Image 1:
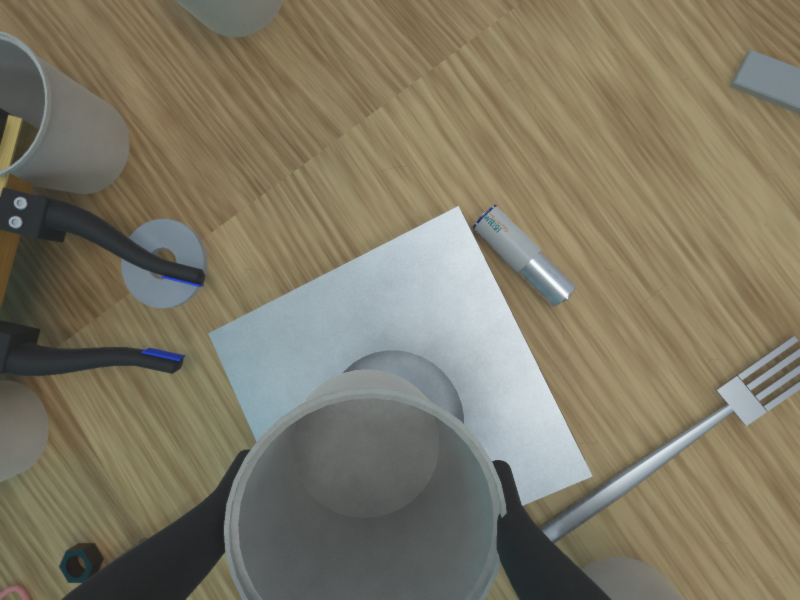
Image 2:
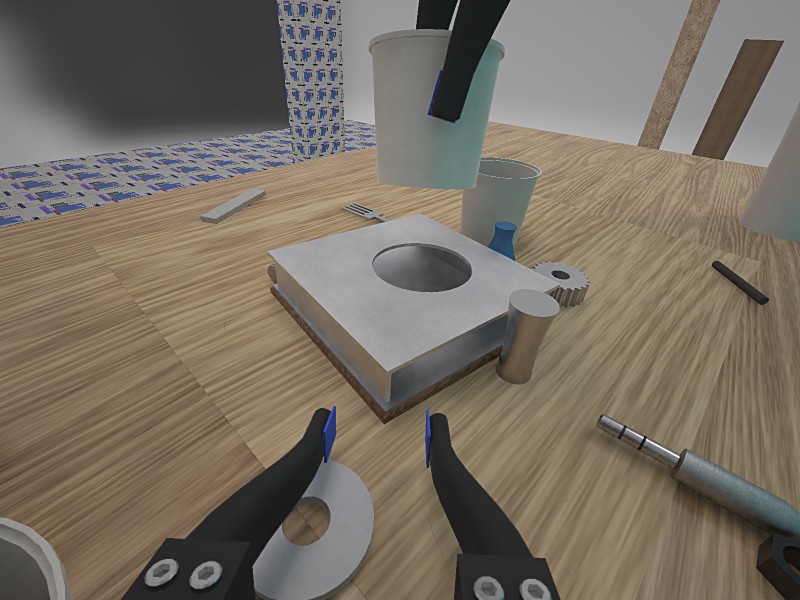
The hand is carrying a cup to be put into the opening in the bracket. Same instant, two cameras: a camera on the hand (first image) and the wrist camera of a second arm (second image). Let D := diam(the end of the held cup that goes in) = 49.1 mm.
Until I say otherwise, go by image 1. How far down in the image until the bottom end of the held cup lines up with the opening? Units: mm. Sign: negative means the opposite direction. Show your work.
Leading end at (366, 444), opening at (393, 420)
Gap along the axis ≈ 47.1 mm
Pushed straight in, it lands at (391, 415)
Its miss has a component of 5.6 px up in the image
Scale that way ≈ 2.44 px/mm
Offset = 5.6 / 2.44 = 2.3 mm
So: 2.3

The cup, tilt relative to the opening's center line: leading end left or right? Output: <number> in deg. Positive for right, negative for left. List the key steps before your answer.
Leading end at (366, 444)
50 mm back along its center line: (367, 512)
If it were straight, that would be at (320, 501)
The difference has a component of 46.3 px right
At about 4.24 px/mm, that's 46.3 / 4.24 = 10.9 mm
Its back end leans asin(10.9 / 50) = 13° that way, so its leading end points left
So: -13

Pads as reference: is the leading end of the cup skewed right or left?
Left

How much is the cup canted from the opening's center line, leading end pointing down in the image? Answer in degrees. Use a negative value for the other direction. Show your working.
Leading end at (366, 444)
50 mm back along its center line: (367, 512)
If it were straight, that would be at (320, 501)
The difference has a component of 10.7 px down in the image
At about 4.37 px/mm, that's 10.7 / 4.37 = 2.4 mm
Its back end leans asin(2.4 / 50) = 3° that way, so its leading end points up in the image
So: -3
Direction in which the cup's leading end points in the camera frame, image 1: [-0.07, -0.04, 1.00]
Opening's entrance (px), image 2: (422, 265)
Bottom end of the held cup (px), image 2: (426, 184)
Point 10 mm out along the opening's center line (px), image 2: (423, 249)
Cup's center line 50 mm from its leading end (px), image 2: (434, 70)
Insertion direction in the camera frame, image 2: [-0.05, 0.83, 0.56]
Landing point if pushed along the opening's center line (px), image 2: (418, 266)

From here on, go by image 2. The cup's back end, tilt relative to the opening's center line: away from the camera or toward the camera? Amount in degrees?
Away, 13 deg

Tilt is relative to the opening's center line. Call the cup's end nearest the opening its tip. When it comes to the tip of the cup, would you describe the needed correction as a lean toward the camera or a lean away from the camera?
Away
